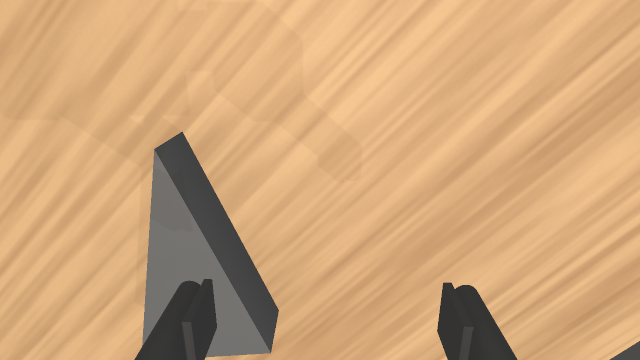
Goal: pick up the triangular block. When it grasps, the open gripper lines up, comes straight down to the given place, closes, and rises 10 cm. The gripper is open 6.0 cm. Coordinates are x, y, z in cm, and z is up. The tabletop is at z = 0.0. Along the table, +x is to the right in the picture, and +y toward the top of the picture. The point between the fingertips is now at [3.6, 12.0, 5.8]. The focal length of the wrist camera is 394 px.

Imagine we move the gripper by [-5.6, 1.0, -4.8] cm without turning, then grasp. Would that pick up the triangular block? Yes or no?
Yes

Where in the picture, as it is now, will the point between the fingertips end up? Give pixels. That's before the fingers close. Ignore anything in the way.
[179, 198]

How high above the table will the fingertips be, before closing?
1.0 cm

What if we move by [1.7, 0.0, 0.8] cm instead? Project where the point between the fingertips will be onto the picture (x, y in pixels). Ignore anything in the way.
[395, 327]
